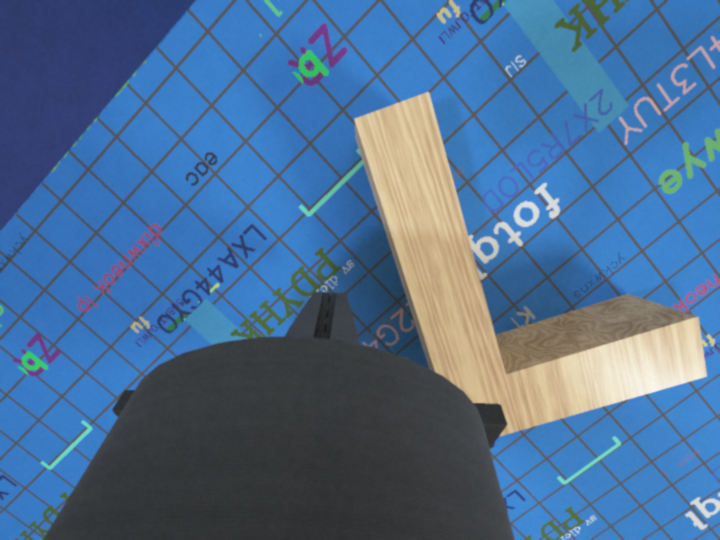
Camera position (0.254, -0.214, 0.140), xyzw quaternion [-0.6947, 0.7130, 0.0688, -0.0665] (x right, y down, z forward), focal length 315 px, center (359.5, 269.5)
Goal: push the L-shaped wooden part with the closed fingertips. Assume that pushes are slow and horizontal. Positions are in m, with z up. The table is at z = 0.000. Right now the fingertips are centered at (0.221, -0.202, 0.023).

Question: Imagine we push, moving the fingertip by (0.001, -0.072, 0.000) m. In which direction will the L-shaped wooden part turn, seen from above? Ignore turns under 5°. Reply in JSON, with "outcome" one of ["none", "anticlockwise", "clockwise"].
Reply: {"outcome": "clockwise"}
